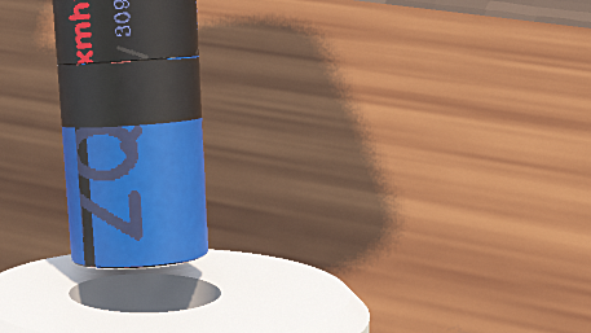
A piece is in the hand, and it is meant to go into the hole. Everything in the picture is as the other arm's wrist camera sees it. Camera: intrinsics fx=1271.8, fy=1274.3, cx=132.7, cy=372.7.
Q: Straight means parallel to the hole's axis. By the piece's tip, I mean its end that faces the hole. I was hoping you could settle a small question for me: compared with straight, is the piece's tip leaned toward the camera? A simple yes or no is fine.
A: Yes
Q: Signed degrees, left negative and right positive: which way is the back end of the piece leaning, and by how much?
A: -3°
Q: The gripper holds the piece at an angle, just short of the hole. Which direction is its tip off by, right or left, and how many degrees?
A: Right, 3 degrees
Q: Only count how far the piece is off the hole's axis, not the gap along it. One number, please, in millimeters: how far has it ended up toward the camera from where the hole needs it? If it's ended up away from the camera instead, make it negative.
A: -6 mm
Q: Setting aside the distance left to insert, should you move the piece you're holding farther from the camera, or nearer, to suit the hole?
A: Nearer
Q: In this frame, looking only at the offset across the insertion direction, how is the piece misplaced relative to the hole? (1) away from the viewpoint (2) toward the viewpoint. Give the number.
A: 1
